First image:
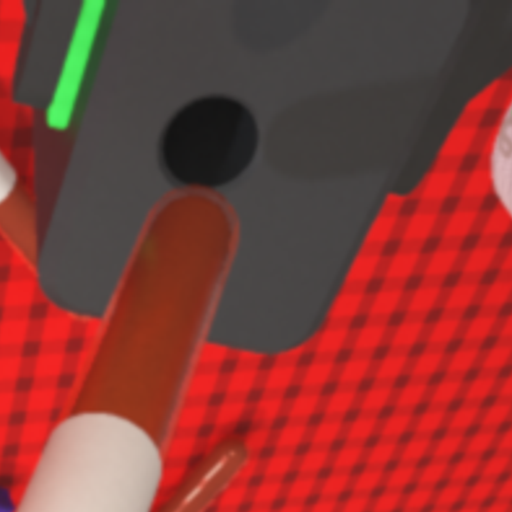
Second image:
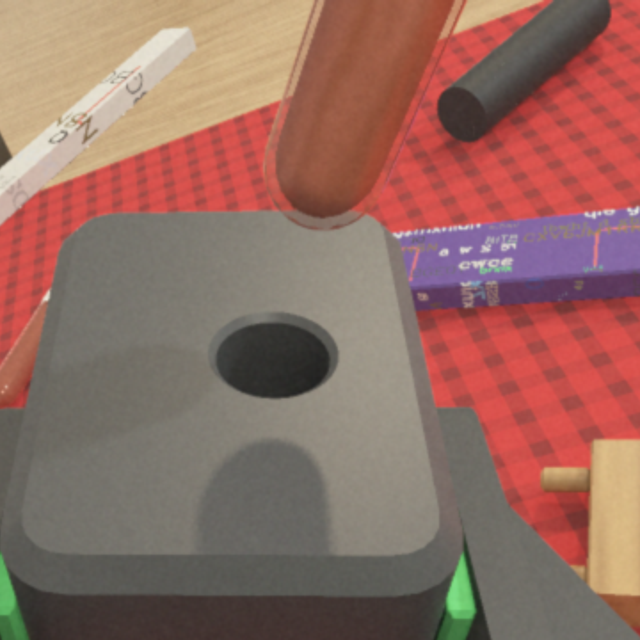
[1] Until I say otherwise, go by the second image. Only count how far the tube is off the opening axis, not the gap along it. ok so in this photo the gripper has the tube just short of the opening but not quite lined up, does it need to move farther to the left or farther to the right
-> farther to the left

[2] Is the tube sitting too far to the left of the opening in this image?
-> No

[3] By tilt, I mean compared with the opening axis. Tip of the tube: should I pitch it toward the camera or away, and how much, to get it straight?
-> Away, 5°

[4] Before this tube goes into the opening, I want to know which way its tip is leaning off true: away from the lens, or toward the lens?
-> Toward the lens

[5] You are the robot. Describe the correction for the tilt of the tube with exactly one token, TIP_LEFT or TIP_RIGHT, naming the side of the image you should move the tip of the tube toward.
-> TIP_RIGHT

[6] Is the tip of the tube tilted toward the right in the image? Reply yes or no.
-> no

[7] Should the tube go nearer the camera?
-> Yes

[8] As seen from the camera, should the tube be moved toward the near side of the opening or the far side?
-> near

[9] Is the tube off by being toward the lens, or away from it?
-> Away from the lens, 1.4 mm.
